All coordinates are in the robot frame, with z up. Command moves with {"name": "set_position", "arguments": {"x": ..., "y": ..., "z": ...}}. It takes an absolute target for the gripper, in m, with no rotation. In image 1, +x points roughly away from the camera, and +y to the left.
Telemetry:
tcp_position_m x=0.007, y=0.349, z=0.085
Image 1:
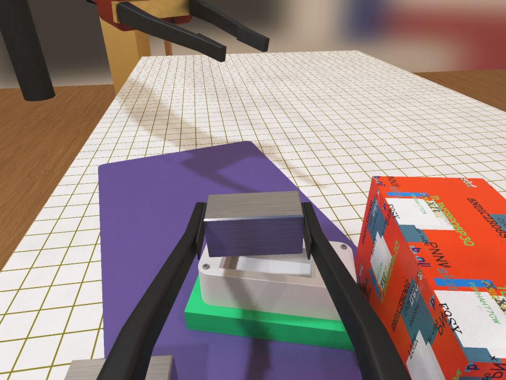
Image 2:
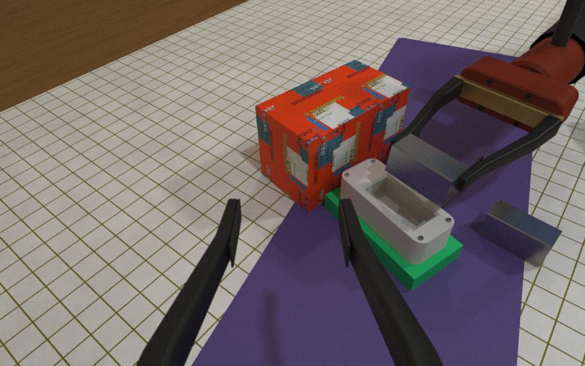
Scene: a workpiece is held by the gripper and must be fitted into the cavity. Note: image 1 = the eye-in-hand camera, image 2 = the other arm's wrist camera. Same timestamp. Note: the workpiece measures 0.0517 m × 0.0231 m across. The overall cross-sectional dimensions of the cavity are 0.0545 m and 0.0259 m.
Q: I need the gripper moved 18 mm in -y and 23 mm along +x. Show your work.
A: Now at x=0.007, y=0.349, z=0.085
Move by x=0.023, y=-0.018, z=0.000
x: 0.007 + 0.023 = 0.030
y: 0.349 - 0.018 = 0.331
z: 0.085 + 0.000 = 0.085
Answer: {"name": "set_position", "arguments": {"x": 0.030, "y": 0.331, "z": 0.085}}
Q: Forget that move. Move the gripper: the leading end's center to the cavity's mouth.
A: {"name": "set_position", "arguments": {"x": 0.018, "y": 0.342, "z": 0.065}}
